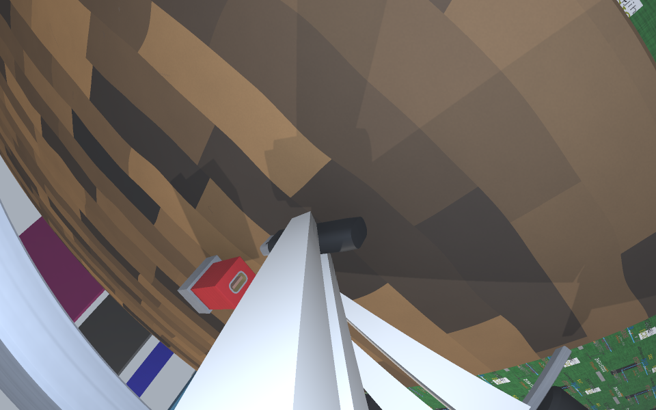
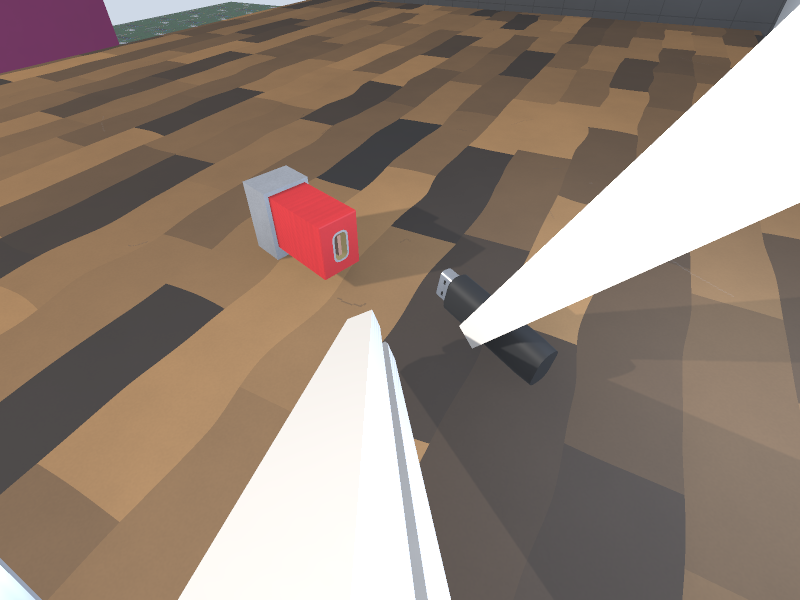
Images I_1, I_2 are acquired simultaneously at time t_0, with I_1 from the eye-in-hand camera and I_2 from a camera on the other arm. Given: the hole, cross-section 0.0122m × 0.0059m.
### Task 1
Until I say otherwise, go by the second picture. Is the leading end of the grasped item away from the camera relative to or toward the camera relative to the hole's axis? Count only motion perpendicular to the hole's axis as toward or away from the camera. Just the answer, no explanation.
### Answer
Away

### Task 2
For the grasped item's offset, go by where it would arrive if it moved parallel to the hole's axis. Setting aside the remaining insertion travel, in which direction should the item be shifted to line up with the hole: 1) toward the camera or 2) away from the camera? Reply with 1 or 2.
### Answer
1

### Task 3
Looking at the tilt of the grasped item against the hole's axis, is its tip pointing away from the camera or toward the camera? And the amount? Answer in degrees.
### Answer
Away, 3°

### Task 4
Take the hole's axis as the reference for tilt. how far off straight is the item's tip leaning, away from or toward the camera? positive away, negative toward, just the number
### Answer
+3°

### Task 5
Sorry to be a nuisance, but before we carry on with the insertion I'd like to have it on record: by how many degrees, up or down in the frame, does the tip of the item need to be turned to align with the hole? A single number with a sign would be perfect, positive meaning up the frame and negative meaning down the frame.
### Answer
-9°

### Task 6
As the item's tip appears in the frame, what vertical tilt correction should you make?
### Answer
Tip tilted down

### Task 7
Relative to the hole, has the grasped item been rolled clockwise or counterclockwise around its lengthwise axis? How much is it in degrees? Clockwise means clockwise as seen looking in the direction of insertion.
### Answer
Clockwise, 6°

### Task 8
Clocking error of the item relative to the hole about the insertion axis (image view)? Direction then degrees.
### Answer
CW 6 deg

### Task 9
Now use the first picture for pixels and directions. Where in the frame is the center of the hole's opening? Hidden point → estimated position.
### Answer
(238, 282)

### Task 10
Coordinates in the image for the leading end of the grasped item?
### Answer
(267, 245)

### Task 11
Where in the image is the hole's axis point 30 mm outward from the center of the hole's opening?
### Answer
(270, 277)

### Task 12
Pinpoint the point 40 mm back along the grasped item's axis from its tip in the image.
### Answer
(341, 235)

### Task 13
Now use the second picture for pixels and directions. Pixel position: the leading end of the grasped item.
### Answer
(443, 281)

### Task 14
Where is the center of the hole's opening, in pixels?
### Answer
(340, 246)

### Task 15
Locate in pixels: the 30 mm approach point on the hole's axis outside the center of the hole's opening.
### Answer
(394, 280)

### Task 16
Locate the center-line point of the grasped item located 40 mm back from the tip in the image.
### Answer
(524, 351)

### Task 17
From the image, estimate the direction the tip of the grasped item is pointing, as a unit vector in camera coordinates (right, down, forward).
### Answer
[-0.59, -0.59, 0.56]

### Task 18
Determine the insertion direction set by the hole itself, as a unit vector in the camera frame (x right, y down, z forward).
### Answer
[-0.71, -0.47, 0.53]

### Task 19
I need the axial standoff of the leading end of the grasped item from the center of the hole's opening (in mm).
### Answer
40.1 mm

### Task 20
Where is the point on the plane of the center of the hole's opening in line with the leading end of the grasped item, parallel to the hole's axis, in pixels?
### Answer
(370, 238)

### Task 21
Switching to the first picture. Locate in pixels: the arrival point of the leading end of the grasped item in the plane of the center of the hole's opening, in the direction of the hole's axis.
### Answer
(224, 257)

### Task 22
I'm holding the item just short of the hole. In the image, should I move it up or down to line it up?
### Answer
down

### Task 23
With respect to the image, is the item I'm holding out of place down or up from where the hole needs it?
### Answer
up
